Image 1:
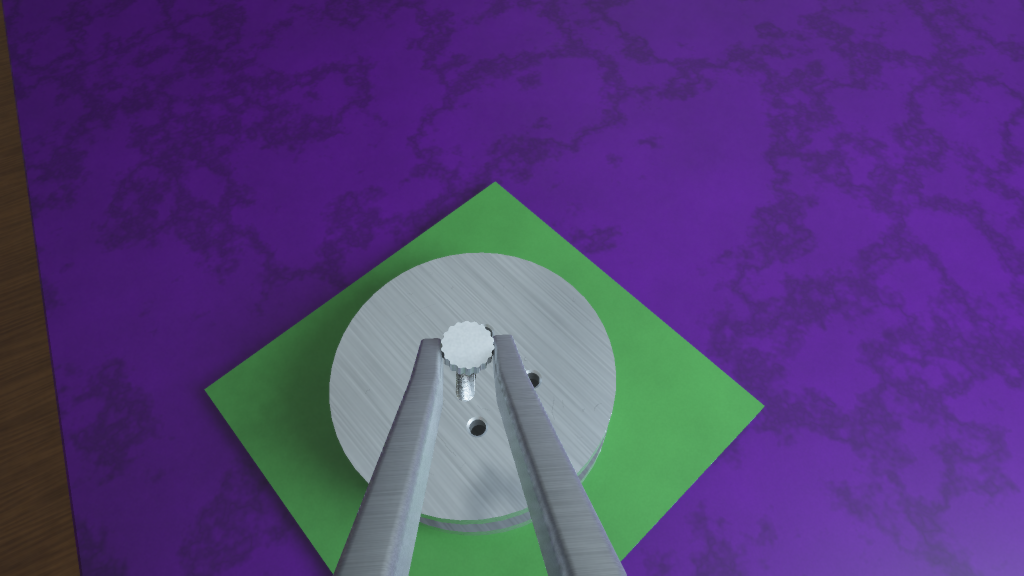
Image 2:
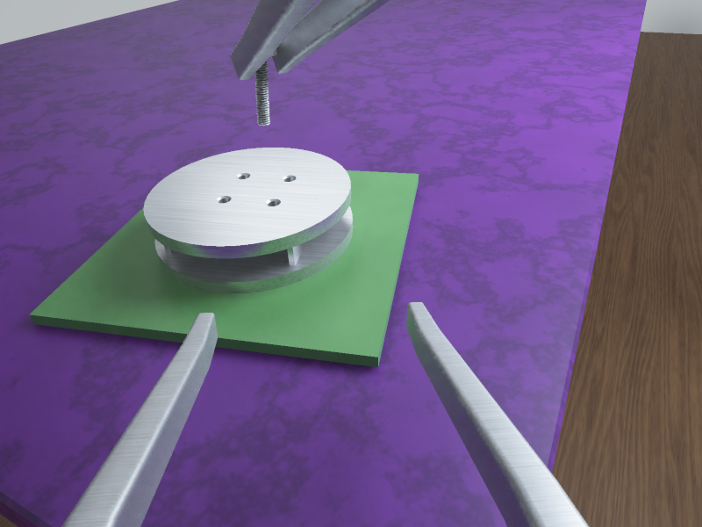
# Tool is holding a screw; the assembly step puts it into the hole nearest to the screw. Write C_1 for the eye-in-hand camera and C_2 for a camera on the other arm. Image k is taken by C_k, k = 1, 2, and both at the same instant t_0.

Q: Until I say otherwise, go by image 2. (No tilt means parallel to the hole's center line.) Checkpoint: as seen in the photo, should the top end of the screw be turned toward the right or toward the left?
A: left
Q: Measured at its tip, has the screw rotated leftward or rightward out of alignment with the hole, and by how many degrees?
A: Leftward, 6°
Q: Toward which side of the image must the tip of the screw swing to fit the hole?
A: Right
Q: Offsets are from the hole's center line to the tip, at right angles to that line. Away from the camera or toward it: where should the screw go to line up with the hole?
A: Away from it
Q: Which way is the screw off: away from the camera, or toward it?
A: toward
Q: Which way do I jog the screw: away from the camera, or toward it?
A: away
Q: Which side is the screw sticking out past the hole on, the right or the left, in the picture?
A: right
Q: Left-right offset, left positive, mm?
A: -2 mm
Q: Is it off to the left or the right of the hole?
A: right
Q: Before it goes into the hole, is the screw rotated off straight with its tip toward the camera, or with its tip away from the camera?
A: It's rotated with its tip toward the camera.
